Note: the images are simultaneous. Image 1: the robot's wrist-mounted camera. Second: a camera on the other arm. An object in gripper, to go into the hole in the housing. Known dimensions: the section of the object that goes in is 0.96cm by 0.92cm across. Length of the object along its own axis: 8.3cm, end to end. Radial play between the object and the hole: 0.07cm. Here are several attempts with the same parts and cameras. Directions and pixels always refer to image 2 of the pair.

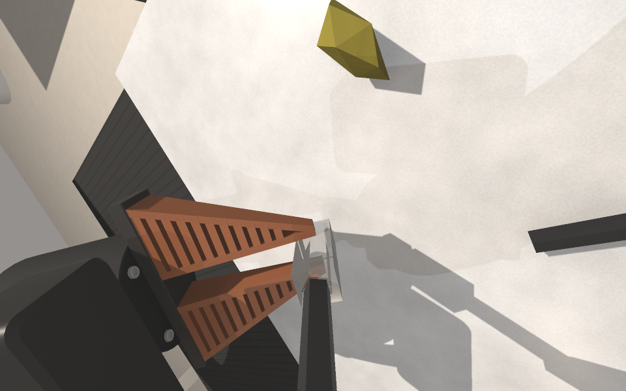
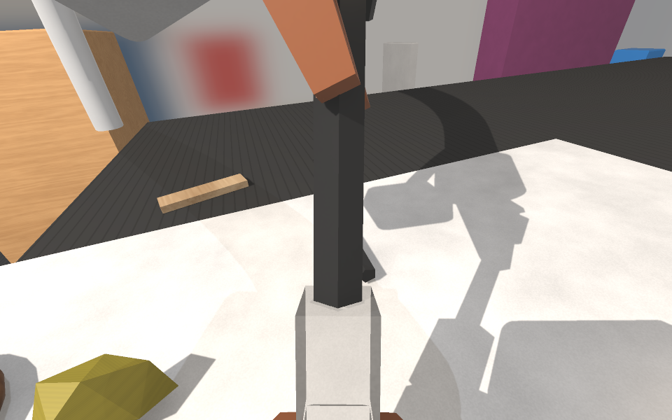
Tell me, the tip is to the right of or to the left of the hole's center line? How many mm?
Left, 0.1 mm
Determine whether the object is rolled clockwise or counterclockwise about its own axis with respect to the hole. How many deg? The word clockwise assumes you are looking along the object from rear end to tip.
0.0°
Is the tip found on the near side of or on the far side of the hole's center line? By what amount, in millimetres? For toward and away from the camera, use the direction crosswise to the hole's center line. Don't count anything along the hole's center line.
Far side, 0.1 mm
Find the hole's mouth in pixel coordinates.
[338, 298]
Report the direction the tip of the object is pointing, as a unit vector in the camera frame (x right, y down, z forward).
[-0.01, 1.00, 0.08]

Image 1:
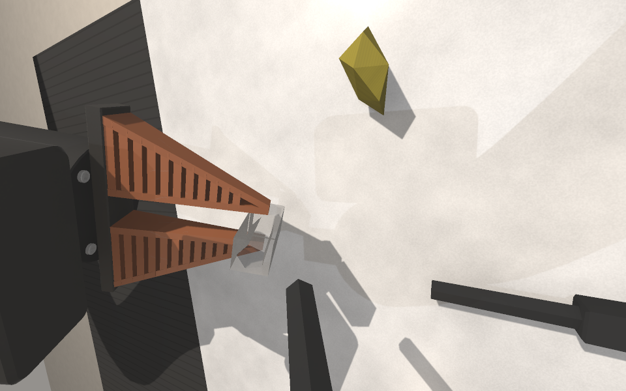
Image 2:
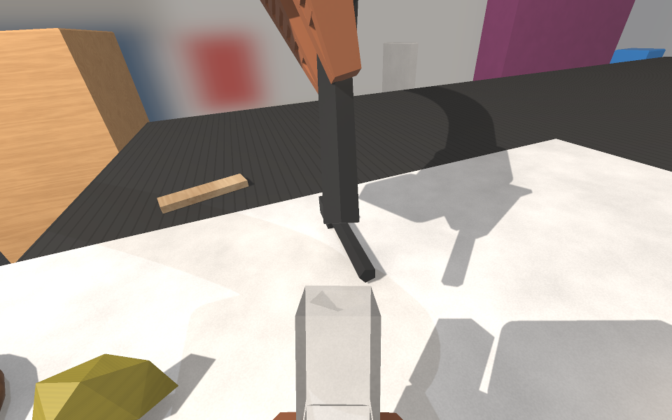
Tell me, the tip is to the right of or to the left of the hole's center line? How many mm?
Right, 0.8 mm
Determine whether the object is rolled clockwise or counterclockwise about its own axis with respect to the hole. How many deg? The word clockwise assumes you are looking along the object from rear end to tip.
Clockwise, 1.9°
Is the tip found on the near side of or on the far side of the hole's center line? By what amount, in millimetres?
Far side, 20.8 mm
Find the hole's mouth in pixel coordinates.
[338, 298]
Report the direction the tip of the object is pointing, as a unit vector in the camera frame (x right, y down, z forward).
[0.04, 1.00, -0.06]

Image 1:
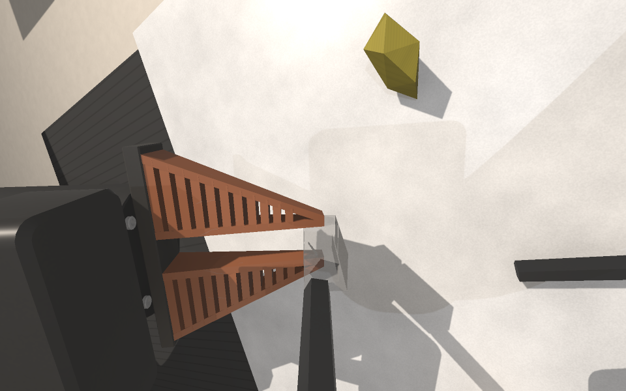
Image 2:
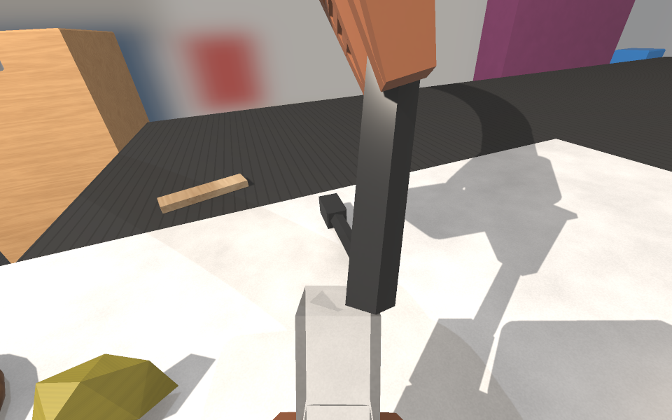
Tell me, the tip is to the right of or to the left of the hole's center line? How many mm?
Right, 6.0 mm
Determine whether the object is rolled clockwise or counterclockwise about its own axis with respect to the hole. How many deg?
Counterclockwise, 8.2°
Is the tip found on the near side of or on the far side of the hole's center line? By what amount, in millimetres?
Near side, 2.6 mm
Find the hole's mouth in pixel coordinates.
[338, 298]
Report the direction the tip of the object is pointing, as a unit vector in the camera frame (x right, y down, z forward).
[-0.08, 0.99, 0.12]
